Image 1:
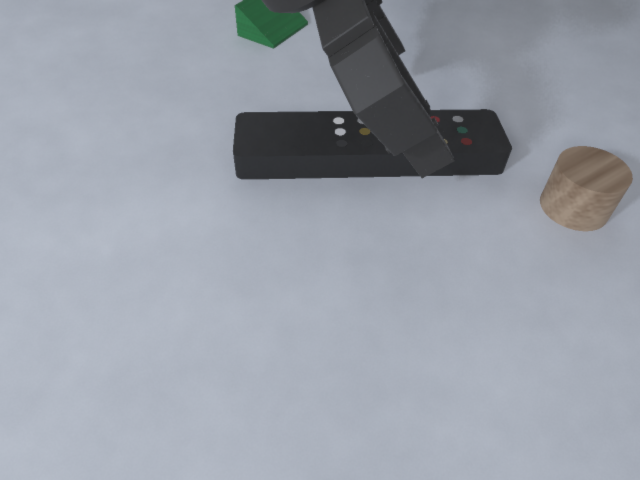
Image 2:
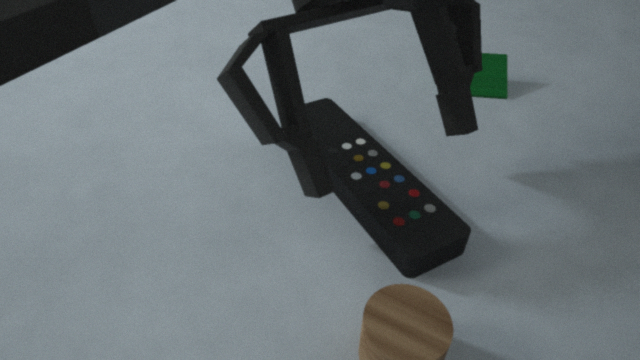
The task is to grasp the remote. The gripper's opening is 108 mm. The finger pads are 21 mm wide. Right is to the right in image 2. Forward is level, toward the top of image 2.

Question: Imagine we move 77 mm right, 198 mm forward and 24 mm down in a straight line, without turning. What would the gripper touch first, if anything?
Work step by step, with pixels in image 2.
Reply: Path of the gripper's tip: (397, 160) to (443, 60)
Height above the table: 33 mm to 9 mm
After 78 mm, a finger hits the remote at (345, 139).
Answer: The remote
